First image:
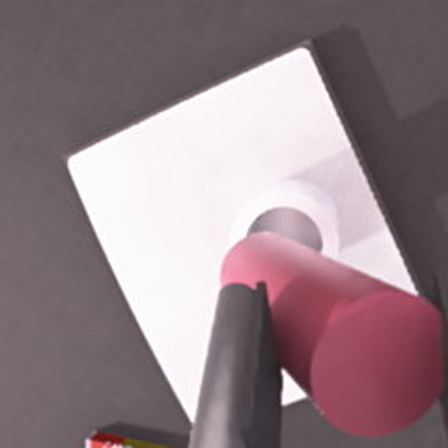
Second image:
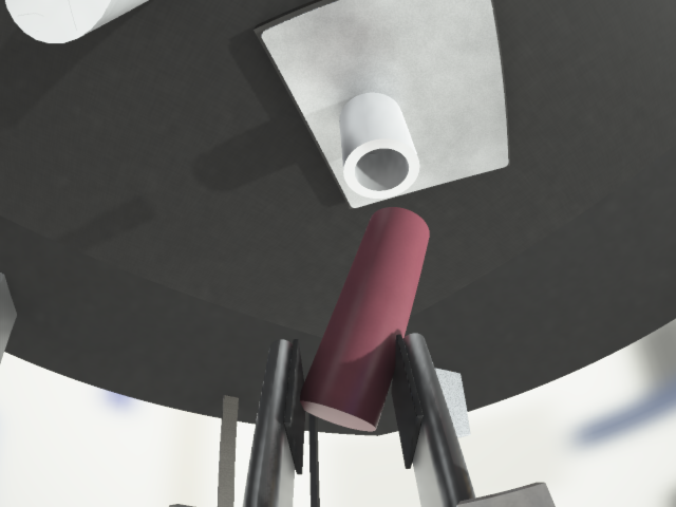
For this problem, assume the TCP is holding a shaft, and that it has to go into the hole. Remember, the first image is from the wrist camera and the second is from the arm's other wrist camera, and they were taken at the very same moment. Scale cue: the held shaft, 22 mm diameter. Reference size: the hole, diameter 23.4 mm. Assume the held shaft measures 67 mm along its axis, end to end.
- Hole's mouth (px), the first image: (283, 245)
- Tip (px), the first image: (264, 276)
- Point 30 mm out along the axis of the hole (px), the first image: (272, 266)
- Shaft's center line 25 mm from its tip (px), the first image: (294, 299)
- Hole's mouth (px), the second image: (381, 170)
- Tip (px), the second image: (399, 230)
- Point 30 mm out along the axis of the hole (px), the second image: (392, 222)
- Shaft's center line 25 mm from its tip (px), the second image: (380, 287)
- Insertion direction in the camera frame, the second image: [-0.04, -0.79, 0.61]
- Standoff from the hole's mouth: 35.0 mm
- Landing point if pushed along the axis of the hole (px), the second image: (385, 168)
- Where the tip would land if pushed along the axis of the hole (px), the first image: (278, 249)
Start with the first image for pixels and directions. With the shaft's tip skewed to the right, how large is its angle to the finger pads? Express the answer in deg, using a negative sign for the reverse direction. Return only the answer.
-21
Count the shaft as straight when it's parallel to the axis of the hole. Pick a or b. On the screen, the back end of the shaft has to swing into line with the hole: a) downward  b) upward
a
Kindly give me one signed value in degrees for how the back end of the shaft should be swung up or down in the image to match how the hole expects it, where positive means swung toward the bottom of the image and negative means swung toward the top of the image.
+2°
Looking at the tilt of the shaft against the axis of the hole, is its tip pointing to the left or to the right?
Left
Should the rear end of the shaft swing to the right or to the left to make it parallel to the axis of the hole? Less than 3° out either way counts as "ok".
Left
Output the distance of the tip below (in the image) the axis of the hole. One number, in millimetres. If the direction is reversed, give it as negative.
1.3
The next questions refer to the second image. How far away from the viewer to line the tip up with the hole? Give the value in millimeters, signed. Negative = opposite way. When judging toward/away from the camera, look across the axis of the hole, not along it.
0.8
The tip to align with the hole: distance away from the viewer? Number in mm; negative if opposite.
0.8
